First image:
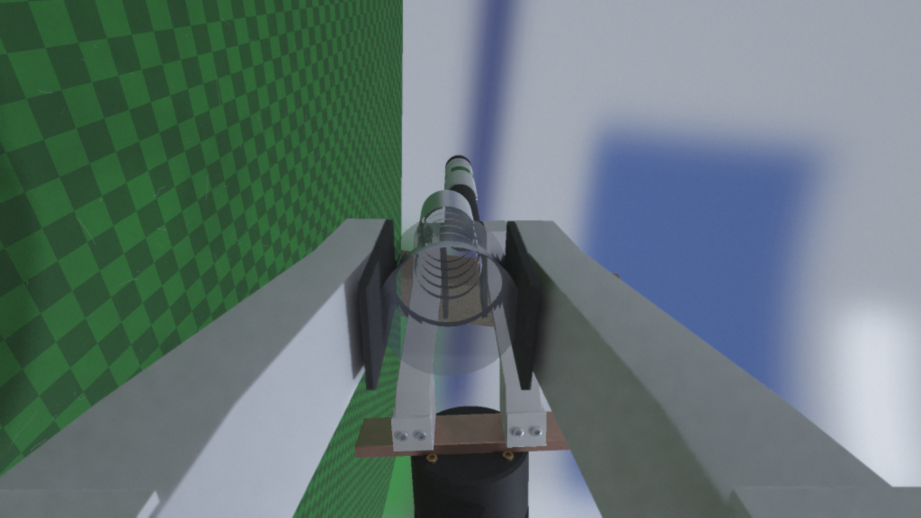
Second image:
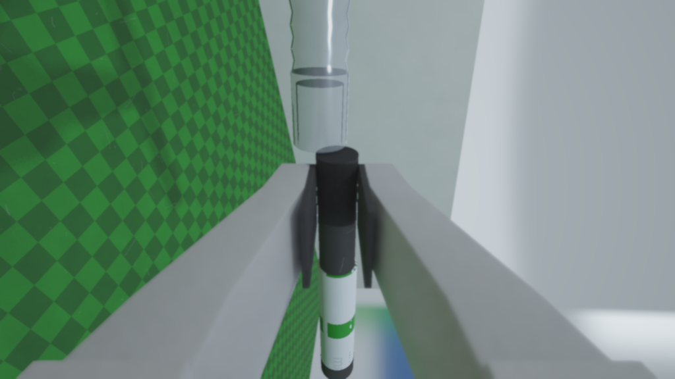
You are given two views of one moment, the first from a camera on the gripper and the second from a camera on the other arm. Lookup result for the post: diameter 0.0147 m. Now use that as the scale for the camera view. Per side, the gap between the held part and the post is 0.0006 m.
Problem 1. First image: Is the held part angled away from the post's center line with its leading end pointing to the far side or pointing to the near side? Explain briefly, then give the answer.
Leading end at (446, 214)
50 mm back along its center line: (448, 263)
If it were straight, that would be at (444, 269)
The difference has a component of 6.1 px to the near side
At about 3.34 px/mm, that's 6.1 / 3.34 = 1.8 mm
Its tail end leans asin(1.8 / 50) = 2° that way, so its leading end points to the far side
Final answer: Far side
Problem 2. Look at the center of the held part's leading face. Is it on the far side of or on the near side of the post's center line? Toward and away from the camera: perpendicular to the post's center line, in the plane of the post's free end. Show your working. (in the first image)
The first image: leading end at (446, 214), post at (463, 233)
The second image: leading end at (320, 143), post at (337, 154)
Let g be the gap along the axis, d the offset away from the first image's camera, and s the offset to the right in the first image
s ≈ -6.2 mm
In the first image it looks -7.7 mm out along the axis: 0.34 g + 0.94 d + 0.05 s = -7.7
In the second image it looks 3.9 mm out along the axis: 0.91 g - 0.41 d - 0.01 s = 3.9
Solving: g = 0.6 mm, d = -8.1 mm
Final answer: Near side
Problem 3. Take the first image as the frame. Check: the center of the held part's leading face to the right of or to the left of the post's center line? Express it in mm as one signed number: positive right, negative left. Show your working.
Leading end at (446, 214), post at (463, 233)
Gap along the axis ≈ 0.5 mm
Pushed straight on, it lands at (446, 214)
Its miss has a component of 16.4 px left
Scale that way ≈ 2.62 px/mm
Offset = 16.4 / 2.62 = 6.3 mm
Final answer: -6.3
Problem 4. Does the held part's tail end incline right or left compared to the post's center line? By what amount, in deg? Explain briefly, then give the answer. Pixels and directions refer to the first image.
Leading end at (446, 214)
50 mm back along its center line: (448, 263)
If it were straight, that would be at (444, 269)
The difference has a component of 3.9 px right
At about 3.67 px/mm, that's 3.9 / 3.67 = 1.1 mm
Its tail end leans asin(1.1 / 50) = 1° that way, so its leading end points left
Final answer: 1° right
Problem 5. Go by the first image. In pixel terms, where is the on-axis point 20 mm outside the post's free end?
(464, 253)
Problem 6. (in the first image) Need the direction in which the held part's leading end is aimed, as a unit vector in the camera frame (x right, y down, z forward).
[-0.04, -0.35, 0.94]
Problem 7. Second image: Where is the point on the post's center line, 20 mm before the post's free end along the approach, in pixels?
(337, 94)
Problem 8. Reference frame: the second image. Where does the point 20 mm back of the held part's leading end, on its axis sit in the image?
(319, 86)
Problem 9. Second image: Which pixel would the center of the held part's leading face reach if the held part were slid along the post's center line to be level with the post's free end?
(320, 144)
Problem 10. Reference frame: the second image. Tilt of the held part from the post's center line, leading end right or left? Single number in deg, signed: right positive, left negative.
-1
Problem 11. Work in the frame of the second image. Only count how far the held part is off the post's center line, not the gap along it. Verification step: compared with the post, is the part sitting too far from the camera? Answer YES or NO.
YES
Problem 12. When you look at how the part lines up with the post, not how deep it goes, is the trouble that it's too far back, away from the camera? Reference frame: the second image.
Yes
